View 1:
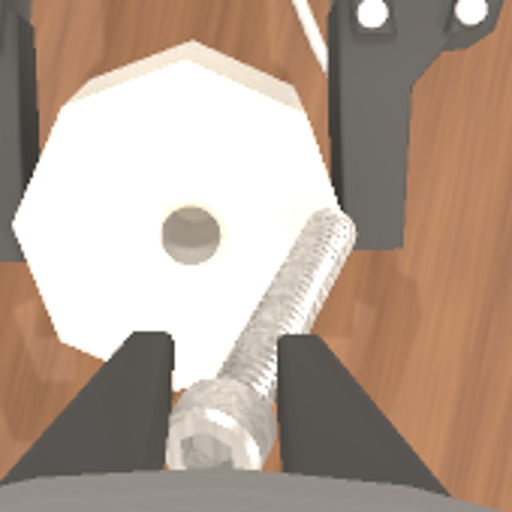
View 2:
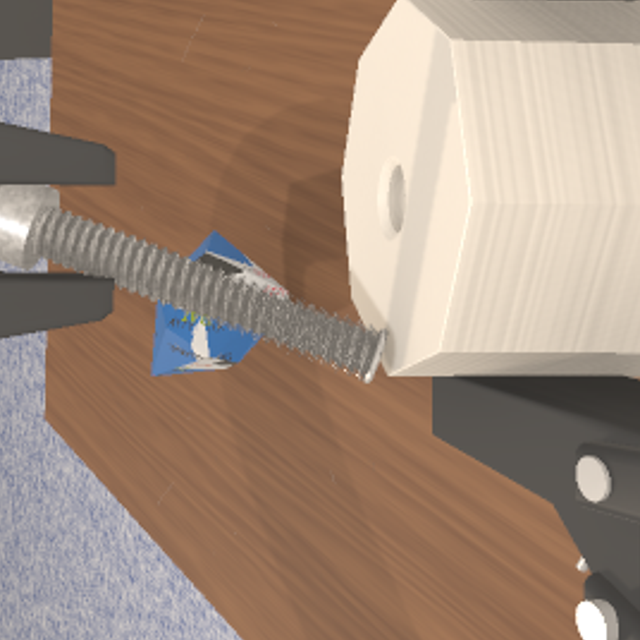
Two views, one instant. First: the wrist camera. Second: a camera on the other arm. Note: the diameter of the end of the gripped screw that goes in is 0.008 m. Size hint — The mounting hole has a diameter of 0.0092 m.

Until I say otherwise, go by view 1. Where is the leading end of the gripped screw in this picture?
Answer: (331, 230)
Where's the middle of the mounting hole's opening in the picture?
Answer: (190, 237)
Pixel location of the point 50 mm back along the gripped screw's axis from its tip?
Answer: (226, 421)
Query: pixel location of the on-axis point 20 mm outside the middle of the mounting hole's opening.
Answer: (186, 268)
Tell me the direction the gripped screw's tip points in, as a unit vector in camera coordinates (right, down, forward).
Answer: [0.34, -0.50, 0.80]
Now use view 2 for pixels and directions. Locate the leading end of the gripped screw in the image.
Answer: (378, 357)
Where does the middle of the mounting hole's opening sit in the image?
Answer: (390, 198)
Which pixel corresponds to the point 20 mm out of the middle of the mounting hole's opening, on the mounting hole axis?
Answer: (243, 196)
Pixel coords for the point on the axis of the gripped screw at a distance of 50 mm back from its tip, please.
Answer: (40, 229)
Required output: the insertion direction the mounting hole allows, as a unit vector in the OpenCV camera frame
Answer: [1.00, 0.01, 0.05]
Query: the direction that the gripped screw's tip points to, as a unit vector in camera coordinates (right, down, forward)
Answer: [0.92, 0.33, -0.22]
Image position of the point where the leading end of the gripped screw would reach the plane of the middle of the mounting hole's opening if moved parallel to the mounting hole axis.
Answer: (390, 357)
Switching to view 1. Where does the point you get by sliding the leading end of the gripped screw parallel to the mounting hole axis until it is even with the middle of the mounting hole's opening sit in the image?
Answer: (330, 228)
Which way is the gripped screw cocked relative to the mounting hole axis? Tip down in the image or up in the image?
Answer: up
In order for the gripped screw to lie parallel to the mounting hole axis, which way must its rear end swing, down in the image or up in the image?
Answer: up
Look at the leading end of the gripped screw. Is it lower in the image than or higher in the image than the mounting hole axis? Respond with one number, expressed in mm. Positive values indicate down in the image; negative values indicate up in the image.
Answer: -1.6
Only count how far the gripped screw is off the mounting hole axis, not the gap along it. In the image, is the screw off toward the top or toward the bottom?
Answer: Top
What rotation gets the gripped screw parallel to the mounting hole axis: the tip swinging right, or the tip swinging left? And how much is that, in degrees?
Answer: left, 18°
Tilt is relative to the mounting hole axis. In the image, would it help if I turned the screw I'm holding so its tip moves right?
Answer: No
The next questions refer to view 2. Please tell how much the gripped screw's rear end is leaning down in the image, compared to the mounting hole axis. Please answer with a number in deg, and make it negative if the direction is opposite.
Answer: -20
